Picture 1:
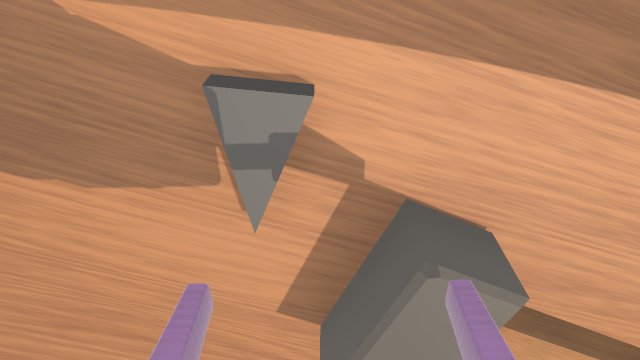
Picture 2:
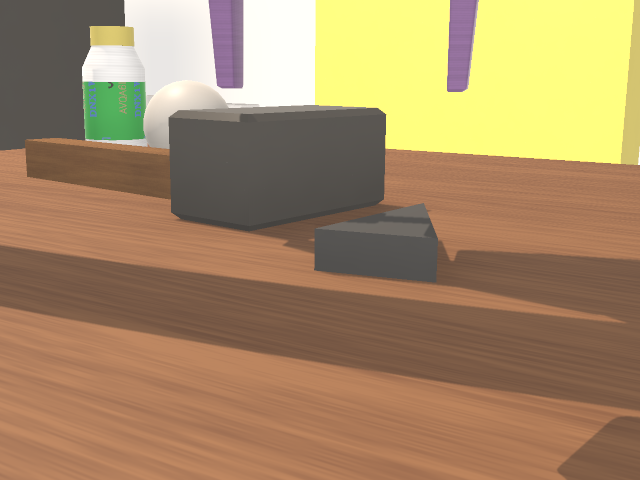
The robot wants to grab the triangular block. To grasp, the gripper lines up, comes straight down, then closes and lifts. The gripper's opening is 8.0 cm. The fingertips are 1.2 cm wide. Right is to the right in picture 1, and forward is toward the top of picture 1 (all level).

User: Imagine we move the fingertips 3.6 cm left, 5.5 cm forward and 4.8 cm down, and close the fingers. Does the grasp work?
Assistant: Yes
